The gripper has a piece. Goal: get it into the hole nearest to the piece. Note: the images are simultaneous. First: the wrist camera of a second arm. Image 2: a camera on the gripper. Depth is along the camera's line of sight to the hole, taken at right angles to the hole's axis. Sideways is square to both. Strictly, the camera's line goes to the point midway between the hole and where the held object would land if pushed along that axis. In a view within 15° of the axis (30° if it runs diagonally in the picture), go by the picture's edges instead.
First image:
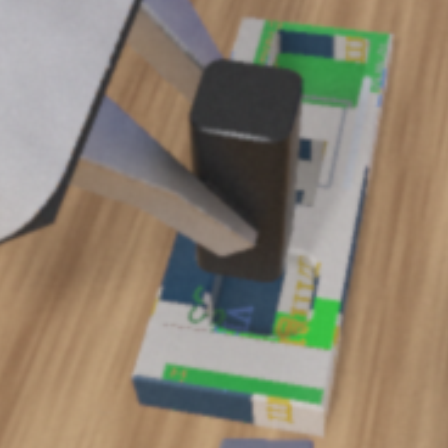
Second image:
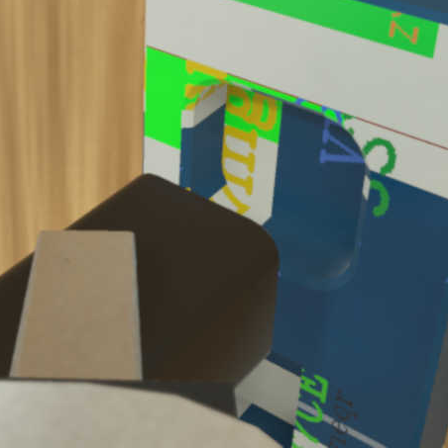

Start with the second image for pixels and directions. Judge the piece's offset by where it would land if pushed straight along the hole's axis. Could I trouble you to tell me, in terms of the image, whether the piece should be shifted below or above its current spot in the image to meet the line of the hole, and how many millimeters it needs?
Above, 2.5 mm
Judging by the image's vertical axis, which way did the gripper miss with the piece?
Down
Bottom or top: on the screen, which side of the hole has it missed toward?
bottom
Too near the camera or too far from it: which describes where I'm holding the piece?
Too near the camera.
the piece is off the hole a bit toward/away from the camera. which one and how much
toward, 3.5 mm
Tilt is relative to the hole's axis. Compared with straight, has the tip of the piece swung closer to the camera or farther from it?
closer
